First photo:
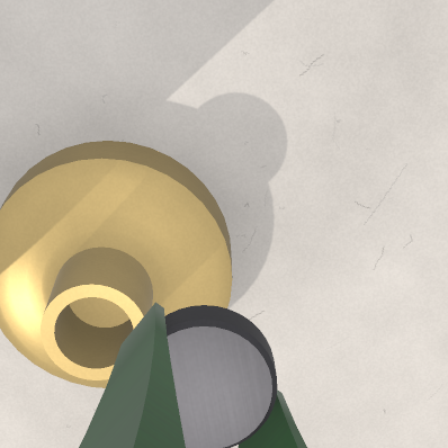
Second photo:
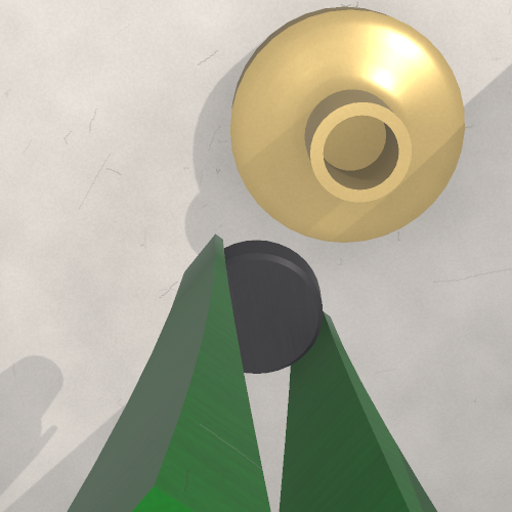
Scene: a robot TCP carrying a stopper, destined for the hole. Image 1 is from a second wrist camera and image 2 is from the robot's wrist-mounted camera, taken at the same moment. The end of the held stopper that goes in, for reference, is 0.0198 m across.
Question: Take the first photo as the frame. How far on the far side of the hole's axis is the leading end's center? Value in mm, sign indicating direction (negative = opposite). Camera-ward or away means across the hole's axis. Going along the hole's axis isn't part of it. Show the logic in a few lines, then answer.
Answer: The first photo: leading end at (204, 338), hole at (94, 333)
The second photo: leading end at (256, 270), hole at (361, 153)
Let g be the gap along the axis, d the offset away from the first photo's camera, and s the offset to the right in the first photo
s ≈ 25.3 mm
In the first photo it looks -4.2 mm out along the axis: 0.45 g + 0.89 d - 0.09 s = -4.2
In the second photo it looks 11.1 mm out along the axis: 0.23 g - 0.75 d - 0.62 s = 11.1
Solving: g = 41.3 mm, d = -23.0 mm
So: -23.0

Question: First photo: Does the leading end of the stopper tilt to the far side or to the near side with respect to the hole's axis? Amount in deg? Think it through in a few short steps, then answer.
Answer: If it were straight, the stopper would be seen about 27° from end-on
It's seen about 22° from end-on
Its back end leans 27 - 22 = 5° to the near side, so its leading end points to the far side
So: Far side, 5 degrees

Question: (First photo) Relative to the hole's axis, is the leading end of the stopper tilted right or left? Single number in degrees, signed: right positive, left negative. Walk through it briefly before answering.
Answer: Leading end at (204, 338)
20 mm back along its center line: (204, 378)
If it were straight, that would be at (202, 384)
The difference has a component of 0.2 px right
At about 5.16 px/mm, that's 0.2 / 5.16 = 0.0 mm
Its back end leans asin(0.0 / 20) = 0° that way
So: 0

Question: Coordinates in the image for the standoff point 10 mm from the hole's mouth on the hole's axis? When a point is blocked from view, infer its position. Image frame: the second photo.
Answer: (365, 160)

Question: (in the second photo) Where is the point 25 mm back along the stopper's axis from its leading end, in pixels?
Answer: (256, 316)

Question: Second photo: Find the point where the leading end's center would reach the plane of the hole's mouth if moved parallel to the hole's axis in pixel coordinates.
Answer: (254, 222)

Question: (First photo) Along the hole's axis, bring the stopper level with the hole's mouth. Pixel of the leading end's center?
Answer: (206, 263)
